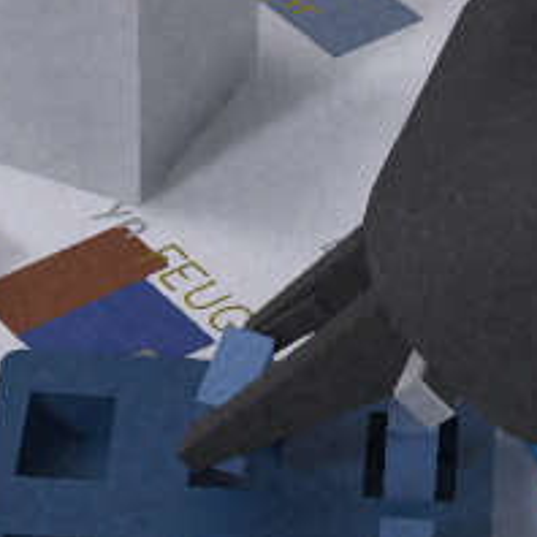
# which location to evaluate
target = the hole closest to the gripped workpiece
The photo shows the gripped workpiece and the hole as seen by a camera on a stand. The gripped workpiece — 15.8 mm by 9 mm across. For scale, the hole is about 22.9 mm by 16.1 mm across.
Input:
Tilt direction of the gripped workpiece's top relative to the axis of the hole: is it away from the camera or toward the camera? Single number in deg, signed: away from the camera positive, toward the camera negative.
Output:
-21
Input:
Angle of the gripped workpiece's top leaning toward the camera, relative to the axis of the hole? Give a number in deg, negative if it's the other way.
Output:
21
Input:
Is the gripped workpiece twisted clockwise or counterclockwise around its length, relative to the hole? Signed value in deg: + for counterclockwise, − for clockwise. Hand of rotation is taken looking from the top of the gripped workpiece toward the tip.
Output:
-14
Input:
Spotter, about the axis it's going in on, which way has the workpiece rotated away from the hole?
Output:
Clockwise
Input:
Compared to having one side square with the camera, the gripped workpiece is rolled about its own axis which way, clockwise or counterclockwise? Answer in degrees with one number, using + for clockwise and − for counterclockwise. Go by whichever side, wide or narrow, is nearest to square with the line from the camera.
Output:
18
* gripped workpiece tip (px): (233, 432)
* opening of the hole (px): (237, 446)
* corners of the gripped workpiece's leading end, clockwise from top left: (224, 388), (271, 403), (243, 477), (195, 462)
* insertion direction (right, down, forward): [0.05, 0.73, 0.68]
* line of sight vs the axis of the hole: 48 degrees
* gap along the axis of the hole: 3 mm
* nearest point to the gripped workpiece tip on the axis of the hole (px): (237, 432)
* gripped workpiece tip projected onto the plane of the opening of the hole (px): (233, 446)
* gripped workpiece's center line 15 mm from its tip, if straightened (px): (234, 369)
